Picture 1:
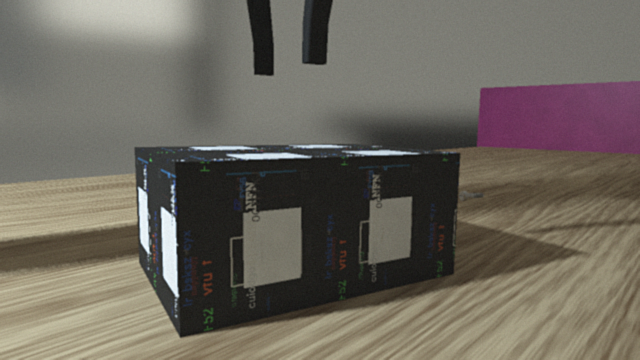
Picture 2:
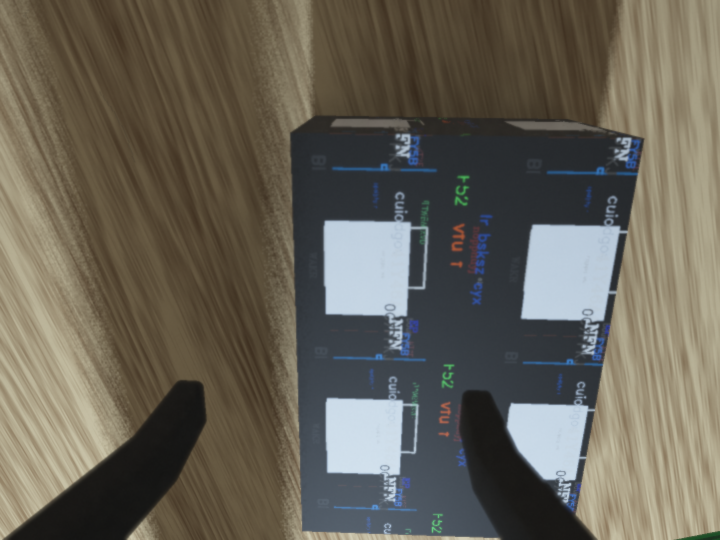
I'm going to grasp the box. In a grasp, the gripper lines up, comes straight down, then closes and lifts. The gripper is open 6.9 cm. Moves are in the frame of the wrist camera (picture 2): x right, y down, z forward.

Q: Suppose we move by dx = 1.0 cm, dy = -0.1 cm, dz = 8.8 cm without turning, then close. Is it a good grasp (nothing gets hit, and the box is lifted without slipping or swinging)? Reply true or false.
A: false
